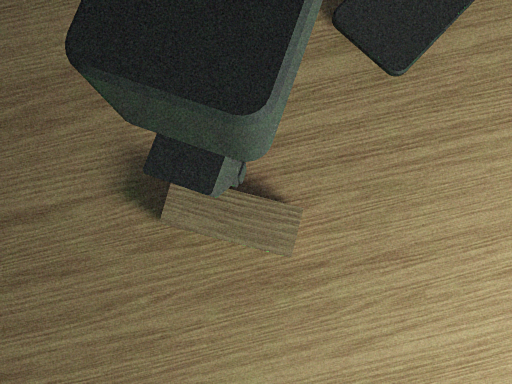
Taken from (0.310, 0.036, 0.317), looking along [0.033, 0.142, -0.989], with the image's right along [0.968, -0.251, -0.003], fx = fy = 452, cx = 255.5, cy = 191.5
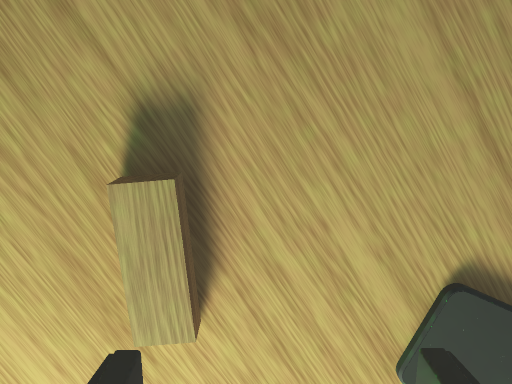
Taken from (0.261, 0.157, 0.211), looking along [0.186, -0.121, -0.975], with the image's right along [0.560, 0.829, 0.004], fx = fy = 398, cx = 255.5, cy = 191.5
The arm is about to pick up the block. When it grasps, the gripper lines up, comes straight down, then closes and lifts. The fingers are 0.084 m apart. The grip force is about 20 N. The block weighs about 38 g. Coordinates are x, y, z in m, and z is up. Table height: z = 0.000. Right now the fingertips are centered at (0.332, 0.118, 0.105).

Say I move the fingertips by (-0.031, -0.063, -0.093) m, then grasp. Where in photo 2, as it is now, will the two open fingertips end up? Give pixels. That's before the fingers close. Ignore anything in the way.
(61, 274) and (217, 273)

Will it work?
Yes
